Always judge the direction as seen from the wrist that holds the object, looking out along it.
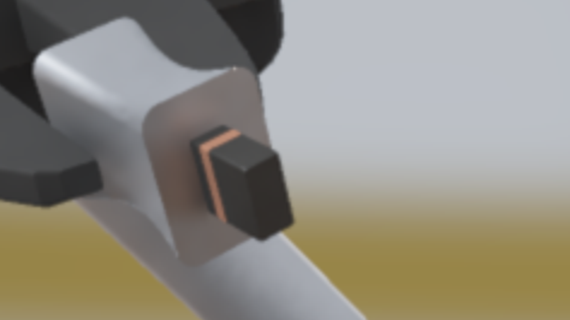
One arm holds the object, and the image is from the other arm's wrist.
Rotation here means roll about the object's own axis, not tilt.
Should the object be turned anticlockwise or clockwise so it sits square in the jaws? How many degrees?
5° anticlockwise
